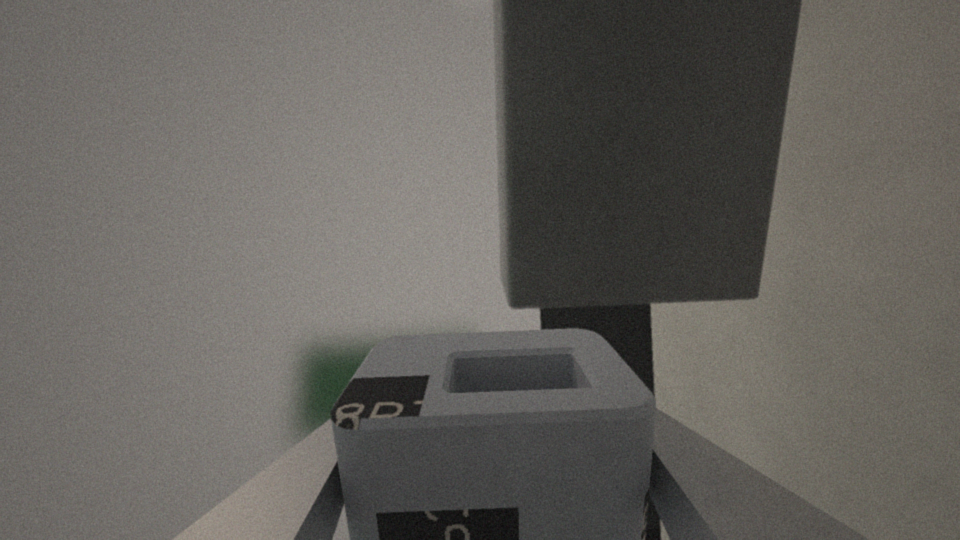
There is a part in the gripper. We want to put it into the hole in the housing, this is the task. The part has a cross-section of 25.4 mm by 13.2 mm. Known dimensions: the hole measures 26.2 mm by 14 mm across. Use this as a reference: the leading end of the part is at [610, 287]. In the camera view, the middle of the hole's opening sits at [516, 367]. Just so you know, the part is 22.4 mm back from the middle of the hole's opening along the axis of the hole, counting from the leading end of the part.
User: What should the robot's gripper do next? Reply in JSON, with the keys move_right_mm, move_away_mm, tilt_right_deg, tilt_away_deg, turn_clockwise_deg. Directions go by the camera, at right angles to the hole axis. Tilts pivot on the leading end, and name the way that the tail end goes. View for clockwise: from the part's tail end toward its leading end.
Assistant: {"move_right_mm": -13.6, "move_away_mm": 19.9, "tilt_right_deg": 0, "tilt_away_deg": 0, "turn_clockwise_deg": 0}

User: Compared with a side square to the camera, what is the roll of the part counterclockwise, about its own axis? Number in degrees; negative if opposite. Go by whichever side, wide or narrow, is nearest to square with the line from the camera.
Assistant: 22
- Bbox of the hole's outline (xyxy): [447, 349, 594, 389]
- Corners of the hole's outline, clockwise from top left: [453, 353], [572, 349], [594, 384], [447, 389]
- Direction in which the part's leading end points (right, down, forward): [0.04, 0.97, 0.22]
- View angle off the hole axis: 61°
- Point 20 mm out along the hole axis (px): [514, 269]
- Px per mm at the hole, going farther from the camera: 2.6
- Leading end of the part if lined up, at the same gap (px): [514, 256]
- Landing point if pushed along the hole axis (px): [602, 448]
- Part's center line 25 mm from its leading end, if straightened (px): [621, 53]
